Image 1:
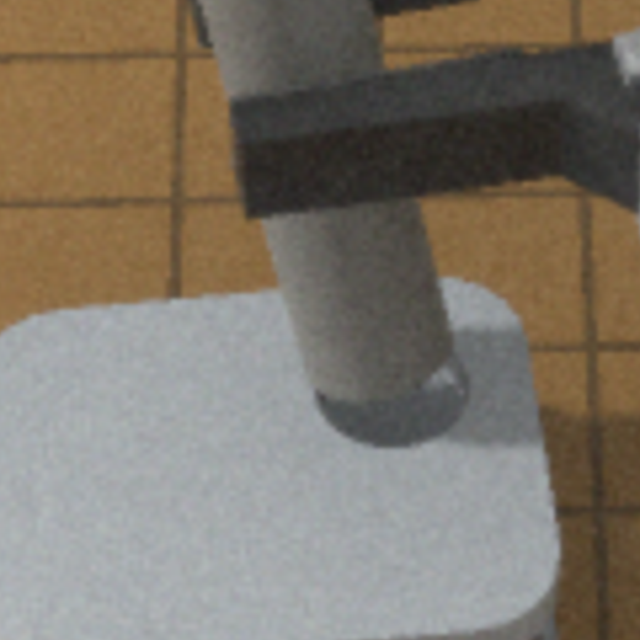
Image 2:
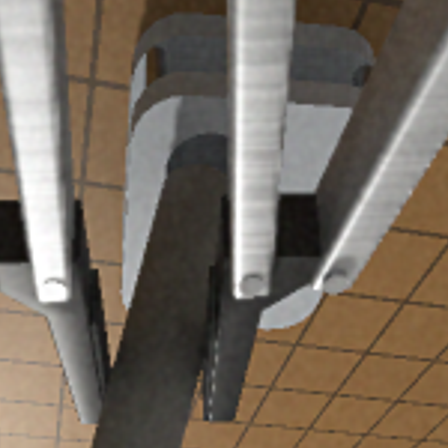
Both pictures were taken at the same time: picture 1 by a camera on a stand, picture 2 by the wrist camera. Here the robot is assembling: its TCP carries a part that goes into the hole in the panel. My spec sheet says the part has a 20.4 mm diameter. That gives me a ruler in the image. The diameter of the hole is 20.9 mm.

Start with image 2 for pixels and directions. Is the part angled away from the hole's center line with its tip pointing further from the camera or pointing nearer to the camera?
nearer
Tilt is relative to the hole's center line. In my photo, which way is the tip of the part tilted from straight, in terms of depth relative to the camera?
Toward the camera
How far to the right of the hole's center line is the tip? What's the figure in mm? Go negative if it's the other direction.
-0.9
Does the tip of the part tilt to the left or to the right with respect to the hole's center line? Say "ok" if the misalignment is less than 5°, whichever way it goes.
right
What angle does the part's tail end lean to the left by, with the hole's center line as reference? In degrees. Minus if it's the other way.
15
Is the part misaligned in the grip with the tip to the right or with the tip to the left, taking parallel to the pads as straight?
right
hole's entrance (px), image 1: [392, 388]
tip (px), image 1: [381, 365]
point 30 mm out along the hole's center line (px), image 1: [389, 235]
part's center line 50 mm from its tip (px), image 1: [298, 51]
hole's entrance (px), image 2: [207, 172]
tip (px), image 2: [204, 190]
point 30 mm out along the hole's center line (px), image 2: [210, 271]
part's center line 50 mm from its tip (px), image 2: [155, 375]
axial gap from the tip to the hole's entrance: 4.2 mm
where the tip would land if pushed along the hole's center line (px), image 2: [203, 177]
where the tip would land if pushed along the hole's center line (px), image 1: [382, 385]
